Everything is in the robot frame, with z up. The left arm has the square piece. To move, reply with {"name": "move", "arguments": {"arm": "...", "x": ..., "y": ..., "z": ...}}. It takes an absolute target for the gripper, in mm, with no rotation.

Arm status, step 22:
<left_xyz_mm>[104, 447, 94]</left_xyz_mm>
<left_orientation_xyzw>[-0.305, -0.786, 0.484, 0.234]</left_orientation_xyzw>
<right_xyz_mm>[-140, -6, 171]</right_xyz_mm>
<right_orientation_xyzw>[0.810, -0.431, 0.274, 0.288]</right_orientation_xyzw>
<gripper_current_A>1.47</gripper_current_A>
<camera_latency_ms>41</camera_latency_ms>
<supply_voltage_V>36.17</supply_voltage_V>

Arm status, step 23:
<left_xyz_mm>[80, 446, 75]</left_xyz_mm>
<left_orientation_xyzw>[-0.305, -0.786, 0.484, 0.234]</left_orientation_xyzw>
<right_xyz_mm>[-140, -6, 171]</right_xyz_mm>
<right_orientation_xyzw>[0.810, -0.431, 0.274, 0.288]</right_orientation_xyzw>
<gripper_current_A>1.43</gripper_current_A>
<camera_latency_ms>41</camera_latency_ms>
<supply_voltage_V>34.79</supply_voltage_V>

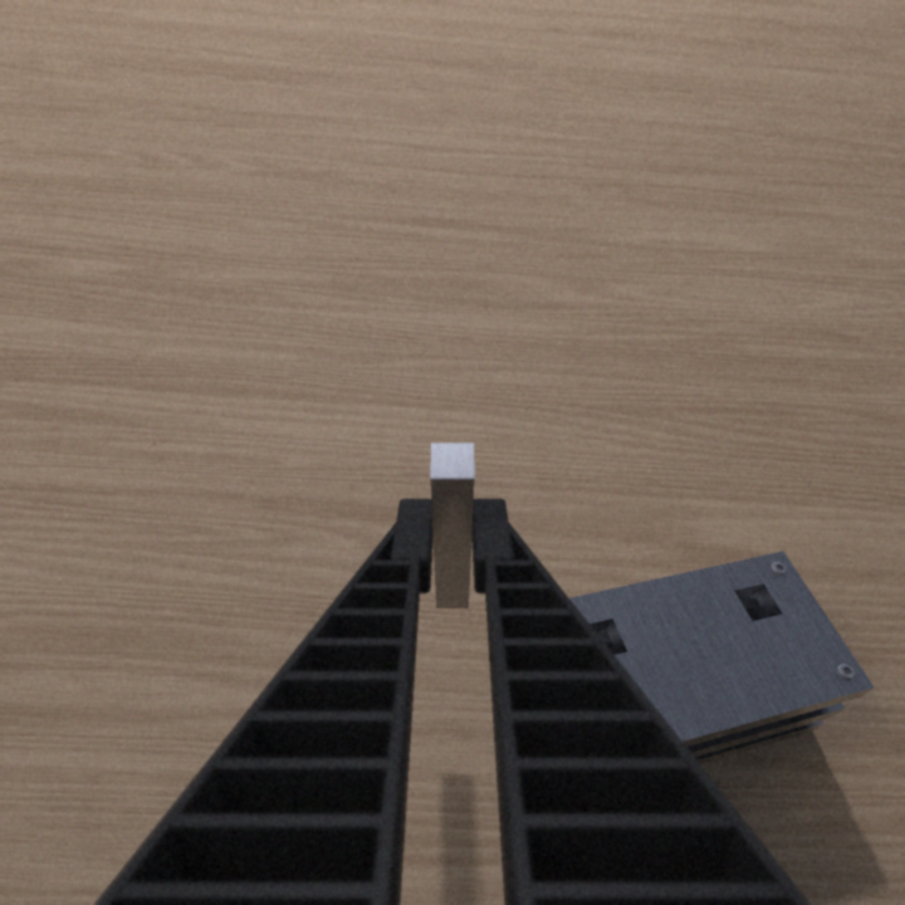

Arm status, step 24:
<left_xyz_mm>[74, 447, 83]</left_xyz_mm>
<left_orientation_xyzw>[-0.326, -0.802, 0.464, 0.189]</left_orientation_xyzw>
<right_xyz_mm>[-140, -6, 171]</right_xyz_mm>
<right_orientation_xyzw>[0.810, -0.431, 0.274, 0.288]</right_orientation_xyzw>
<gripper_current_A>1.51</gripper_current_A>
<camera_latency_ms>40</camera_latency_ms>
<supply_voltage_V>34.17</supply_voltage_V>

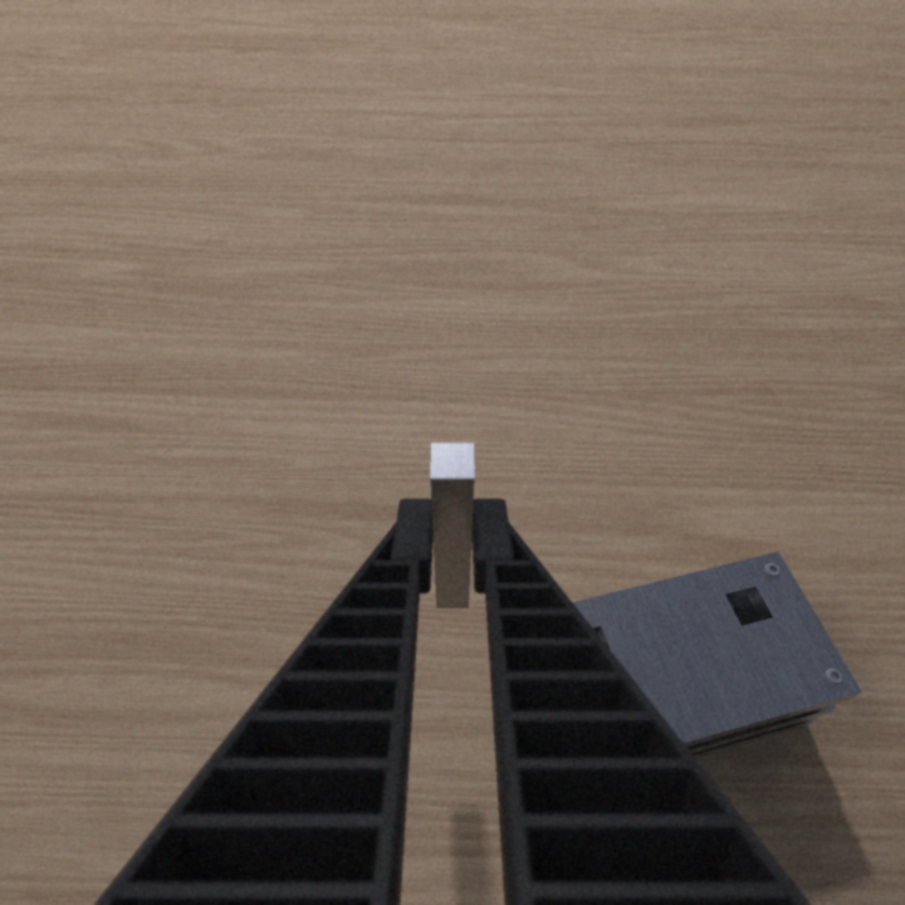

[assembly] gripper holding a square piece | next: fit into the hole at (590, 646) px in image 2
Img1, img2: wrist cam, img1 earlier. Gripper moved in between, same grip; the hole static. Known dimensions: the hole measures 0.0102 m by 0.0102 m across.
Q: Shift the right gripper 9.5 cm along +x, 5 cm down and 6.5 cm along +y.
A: {"name": "move", "arguments": {"arm": "right", "x": -45, "y": 59, "z": 121}}
